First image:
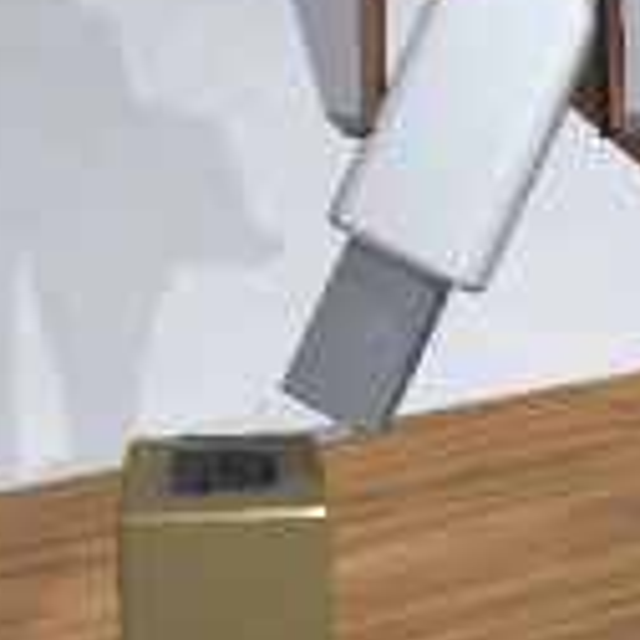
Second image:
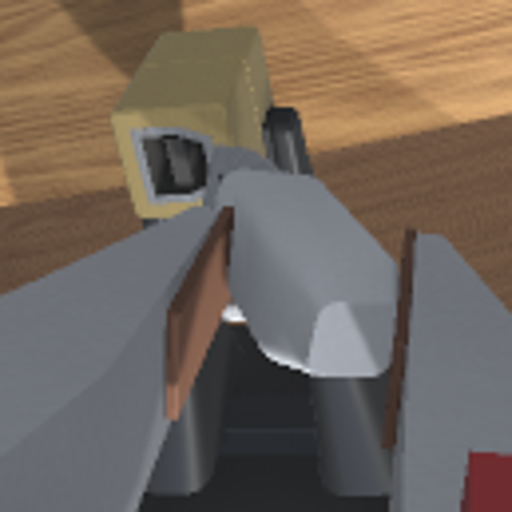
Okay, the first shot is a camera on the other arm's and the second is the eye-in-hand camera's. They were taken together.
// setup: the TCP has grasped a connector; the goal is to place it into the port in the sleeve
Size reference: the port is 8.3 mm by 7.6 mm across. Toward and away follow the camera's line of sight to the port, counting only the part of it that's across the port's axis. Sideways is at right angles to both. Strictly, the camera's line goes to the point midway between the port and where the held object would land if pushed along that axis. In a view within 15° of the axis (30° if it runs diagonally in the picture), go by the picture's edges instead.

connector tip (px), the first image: (335, 411)
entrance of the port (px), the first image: (223, 470)
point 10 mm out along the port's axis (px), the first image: (221, 333)
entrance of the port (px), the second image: (177, 165)
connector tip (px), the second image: (237, 179)
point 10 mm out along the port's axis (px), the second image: (156, 210)
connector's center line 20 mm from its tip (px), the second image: (287, 250)
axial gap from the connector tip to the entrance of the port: 4.1 mm
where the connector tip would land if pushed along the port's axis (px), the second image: (243, 161)
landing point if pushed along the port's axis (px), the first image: (335, 466)
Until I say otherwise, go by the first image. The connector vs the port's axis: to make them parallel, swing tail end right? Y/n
no
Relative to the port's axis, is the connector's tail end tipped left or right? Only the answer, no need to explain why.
right
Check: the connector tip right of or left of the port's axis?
right
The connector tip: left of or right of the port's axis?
right
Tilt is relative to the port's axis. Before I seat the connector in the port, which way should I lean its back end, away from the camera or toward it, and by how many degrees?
Toward the camera, by 7.9 degrees.
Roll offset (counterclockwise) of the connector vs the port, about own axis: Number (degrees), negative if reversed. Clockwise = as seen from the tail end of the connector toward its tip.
-22.3
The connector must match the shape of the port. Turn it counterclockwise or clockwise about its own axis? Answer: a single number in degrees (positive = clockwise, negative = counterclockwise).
-22.3
